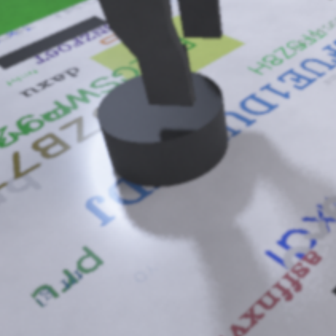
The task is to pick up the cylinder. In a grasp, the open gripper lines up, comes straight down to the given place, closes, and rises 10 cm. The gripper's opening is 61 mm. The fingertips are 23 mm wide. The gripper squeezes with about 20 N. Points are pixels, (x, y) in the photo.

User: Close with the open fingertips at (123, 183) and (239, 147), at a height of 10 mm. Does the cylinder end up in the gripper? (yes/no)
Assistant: no
